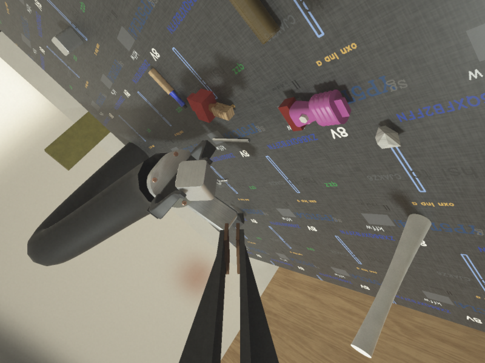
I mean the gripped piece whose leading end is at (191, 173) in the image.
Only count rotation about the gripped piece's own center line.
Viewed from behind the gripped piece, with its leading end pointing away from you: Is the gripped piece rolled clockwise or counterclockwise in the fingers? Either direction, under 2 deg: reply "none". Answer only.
clockwise
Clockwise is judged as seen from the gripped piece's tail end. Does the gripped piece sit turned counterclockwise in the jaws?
no
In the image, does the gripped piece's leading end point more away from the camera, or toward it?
toward
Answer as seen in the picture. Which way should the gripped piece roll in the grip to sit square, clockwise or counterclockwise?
clockwise
